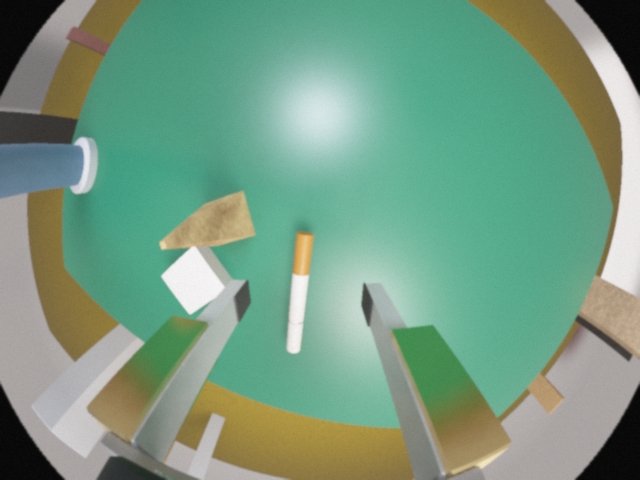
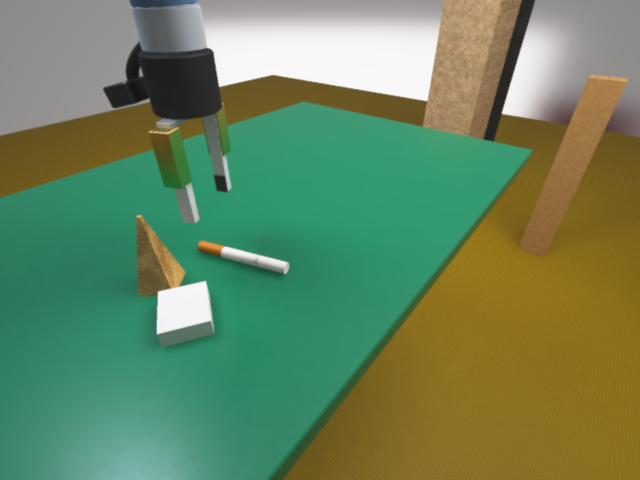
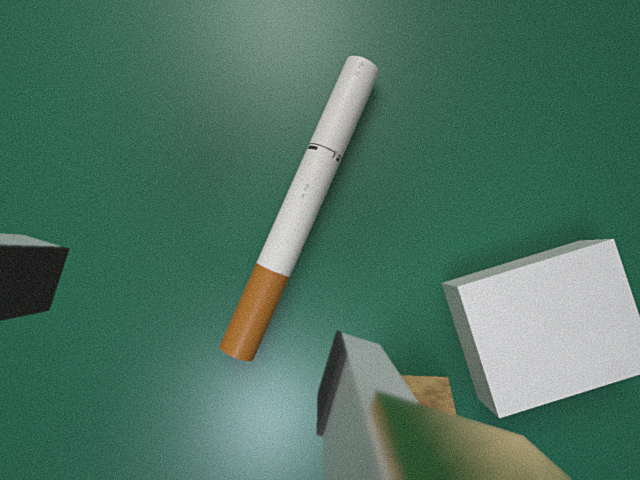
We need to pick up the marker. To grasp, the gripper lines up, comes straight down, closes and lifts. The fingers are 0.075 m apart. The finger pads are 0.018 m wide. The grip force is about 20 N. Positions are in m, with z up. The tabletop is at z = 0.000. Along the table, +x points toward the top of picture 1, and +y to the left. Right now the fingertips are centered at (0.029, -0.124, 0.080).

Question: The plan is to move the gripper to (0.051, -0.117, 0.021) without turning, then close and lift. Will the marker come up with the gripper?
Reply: No.
